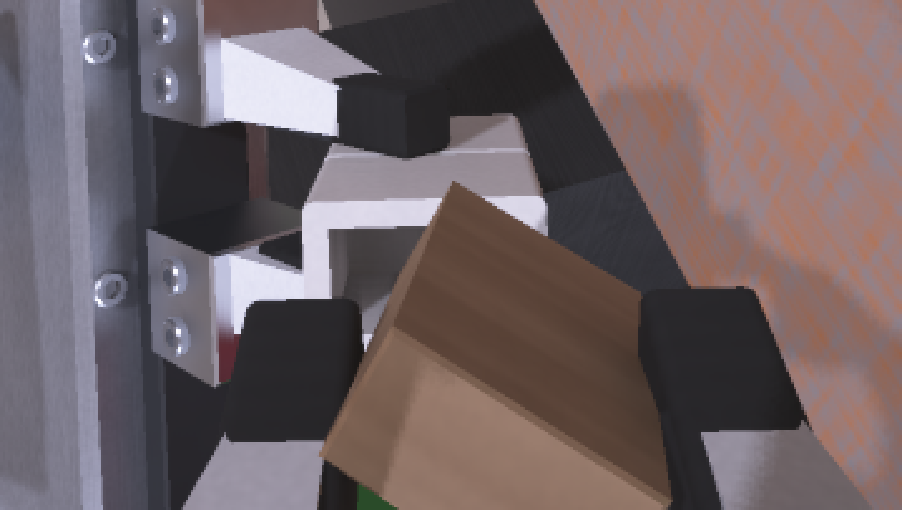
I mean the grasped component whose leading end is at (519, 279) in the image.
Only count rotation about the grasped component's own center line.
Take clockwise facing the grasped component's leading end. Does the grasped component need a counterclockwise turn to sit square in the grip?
no
